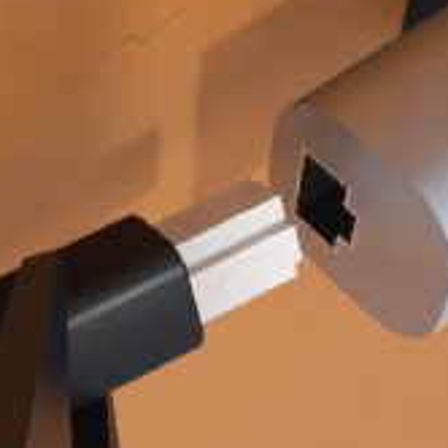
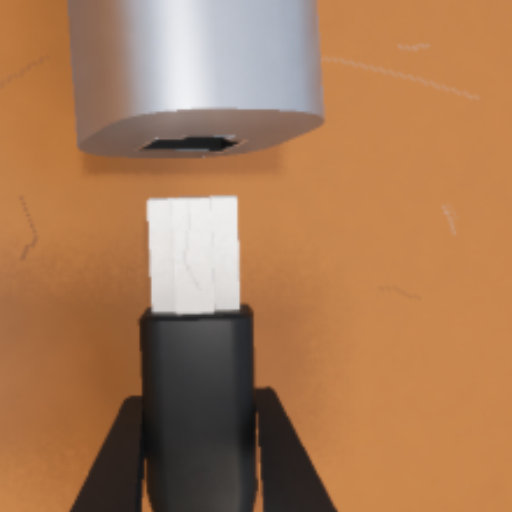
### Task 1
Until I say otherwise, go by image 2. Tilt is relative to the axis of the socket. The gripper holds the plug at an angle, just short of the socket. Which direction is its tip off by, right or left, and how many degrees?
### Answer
Right, 1.9 degrees

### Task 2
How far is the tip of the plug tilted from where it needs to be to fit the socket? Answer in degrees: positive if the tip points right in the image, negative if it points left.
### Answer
+1.9°

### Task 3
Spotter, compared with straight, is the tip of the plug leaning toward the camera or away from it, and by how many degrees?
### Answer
Toward the camera, 8.8°

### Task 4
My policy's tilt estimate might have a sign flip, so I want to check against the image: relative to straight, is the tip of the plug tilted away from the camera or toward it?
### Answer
The tip is tilted toward the camera.

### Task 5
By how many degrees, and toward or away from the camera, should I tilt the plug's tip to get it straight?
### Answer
8.8 degrees, away from the camera.
